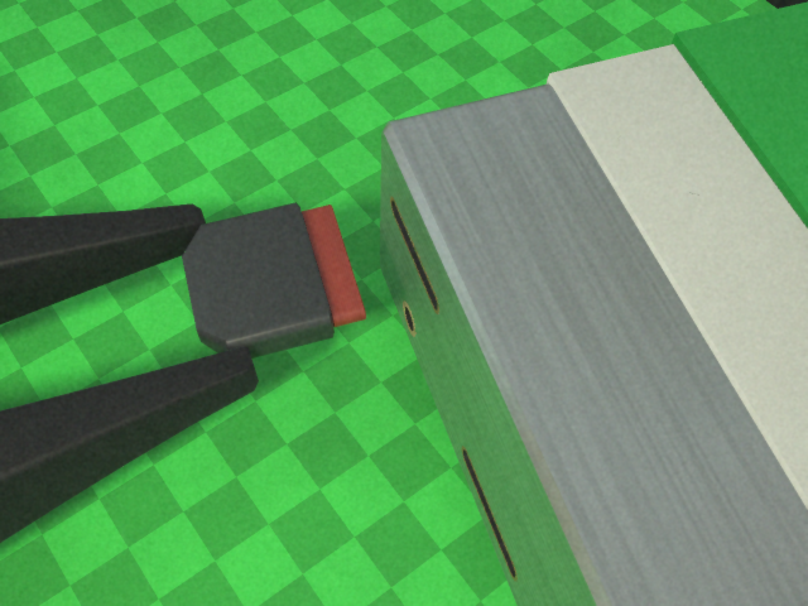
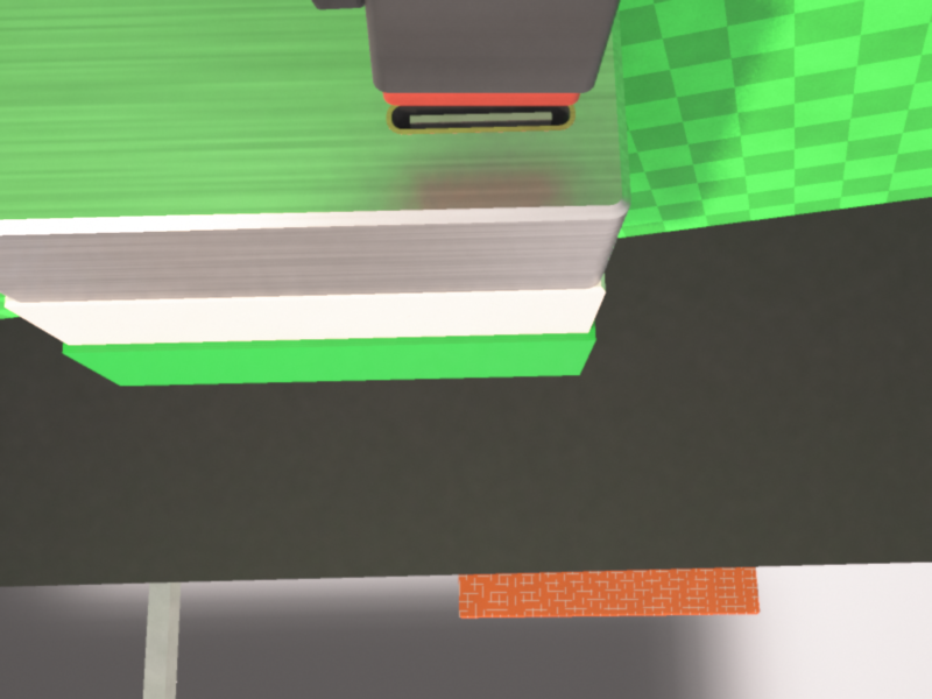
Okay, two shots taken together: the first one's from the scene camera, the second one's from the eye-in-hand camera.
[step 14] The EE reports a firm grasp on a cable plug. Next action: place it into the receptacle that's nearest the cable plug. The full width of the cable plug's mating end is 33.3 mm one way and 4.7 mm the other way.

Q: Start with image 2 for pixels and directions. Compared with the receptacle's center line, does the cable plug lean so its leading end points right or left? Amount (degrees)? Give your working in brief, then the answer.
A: Leading end at (481, 93)
20 mm back along its center line: (488, 22)
If it were straight, that would be at (481, 26)
The difference has a component of 6.7 px right
At about 6.7 px/mm, that's 6.7 / 6.7 = 1.0 mm
Its tail end leans asin(1.0 / 20) = 3° that way, so its leading end points left
Final answer: left, 3°

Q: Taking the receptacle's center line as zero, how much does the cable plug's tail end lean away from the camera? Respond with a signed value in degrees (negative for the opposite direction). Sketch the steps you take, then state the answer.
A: If it were straight, the cable plug would be seen about 29° from end-on
It's seen about 31° from end-on
Its tail end leans 31 - 29 = 2° away from the camera, so its leading end points toward the camera
Final answer: 2

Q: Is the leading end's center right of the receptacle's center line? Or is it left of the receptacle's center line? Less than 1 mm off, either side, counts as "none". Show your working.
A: Leading end at (481, 93), receptacle at (480, 115)
Gap along the axis ≈ 16.9 mm
Pushed straight in, it lands at (481, 138)
Its miss has a component of 0.7 px right
Scale that way ≈ 5.35 px/mm
Offset = 0.7 / 5.35 = 0.1 mm
Final answer: none

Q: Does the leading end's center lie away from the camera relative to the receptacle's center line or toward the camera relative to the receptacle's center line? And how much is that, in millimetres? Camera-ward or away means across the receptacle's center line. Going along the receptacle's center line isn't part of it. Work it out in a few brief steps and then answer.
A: Image 2: leading end at (481, 93), receptacle at (480, 115)
Image 1: leading end at (348, 259), receptacle at (413, 253)
Let g be the gap along the axis, d the offset away from image 2's camera, and s the offset to the right in image 2
s ≈ 0.1 mm
In image 2 it looks 3.6 mm out along the axis: 0.46 g + 0.89 d = 3.6
In image 1 it looks 15.5 mm out along the axis: 0.97 g + 0.19 d + 0.12 s = 15.5
Solving: g = 16.9 mm, d = -4.7 mm
Final answer: toward, 4.7 mm
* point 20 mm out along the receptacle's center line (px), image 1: (336, 274)
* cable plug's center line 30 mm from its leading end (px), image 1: (224, 290)
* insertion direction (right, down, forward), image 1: [0.94, -0.27, 0.20]
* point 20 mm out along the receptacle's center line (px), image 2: (480, 58)
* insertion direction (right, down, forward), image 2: [0.01, 0.24, 0.97]
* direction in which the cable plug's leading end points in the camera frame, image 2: [-0.04, 0.28, 0.96]
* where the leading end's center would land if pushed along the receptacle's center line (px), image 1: (414, 242)

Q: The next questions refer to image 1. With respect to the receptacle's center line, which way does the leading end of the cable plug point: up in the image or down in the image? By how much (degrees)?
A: down, 1°

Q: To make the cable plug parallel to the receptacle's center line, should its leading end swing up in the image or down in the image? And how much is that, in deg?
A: up, 1°
